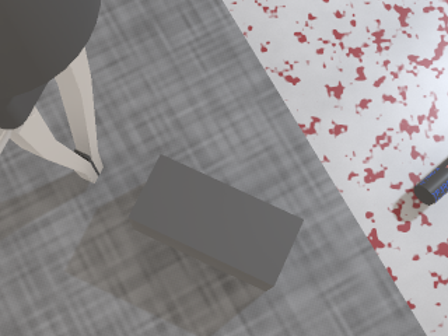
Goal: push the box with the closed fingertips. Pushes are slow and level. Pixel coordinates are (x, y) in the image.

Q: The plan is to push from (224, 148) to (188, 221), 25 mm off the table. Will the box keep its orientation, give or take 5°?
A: No

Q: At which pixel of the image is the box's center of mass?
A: (214, 224)

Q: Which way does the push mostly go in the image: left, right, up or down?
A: down
